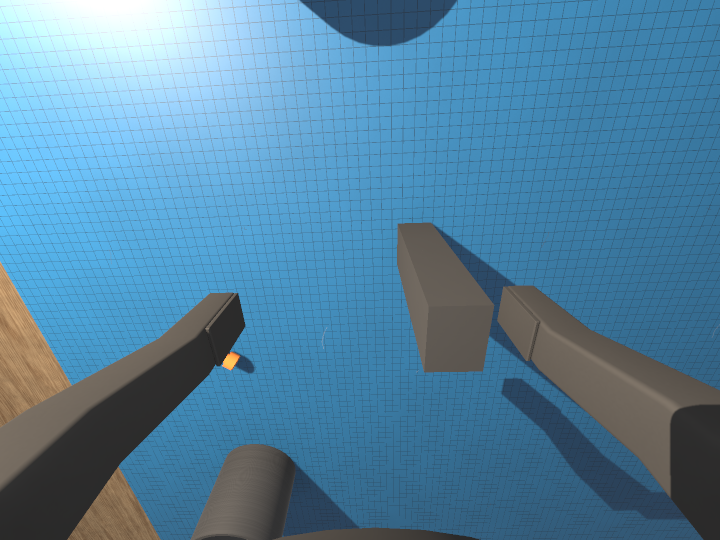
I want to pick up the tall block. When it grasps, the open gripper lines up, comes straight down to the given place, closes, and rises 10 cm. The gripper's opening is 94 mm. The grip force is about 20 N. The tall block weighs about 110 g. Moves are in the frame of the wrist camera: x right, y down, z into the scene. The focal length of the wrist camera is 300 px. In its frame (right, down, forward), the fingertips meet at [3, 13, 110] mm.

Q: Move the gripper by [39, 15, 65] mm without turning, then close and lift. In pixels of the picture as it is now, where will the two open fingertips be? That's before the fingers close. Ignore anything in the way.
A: [352, 321] and [515, 317]

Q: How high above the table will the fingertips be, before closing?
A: 87 mm

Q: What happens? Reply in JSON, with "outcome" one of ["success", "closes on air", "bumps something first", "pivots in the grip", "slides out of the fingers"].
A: {"outcome": "success"}
